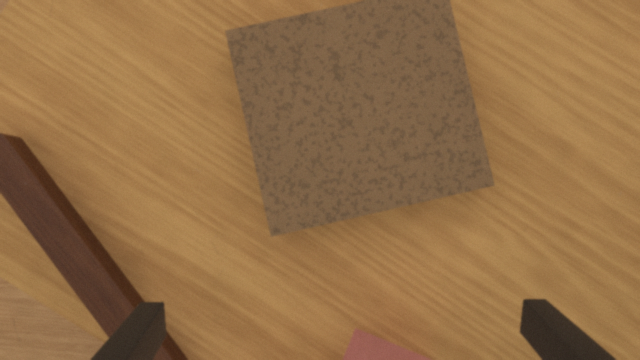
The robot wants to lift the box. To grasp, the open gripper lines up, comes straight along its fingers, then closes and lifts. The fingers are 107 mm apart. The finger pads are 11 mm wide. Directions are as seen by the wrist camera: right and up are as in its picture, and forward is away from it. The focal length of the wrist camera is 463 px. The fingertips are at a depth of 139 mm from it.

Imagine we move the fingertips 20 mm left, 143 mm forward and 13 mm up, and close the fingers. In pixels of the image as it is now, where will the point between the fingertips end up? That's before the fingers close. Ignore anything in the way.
(298, 226)

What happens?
It slips out as the fingers close.

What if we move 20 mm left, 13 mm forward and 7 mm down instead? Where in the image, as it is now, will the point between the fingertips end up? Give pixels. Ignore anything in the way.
(282, 328)

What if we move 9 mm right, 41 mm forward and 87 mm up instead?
(363, 62)
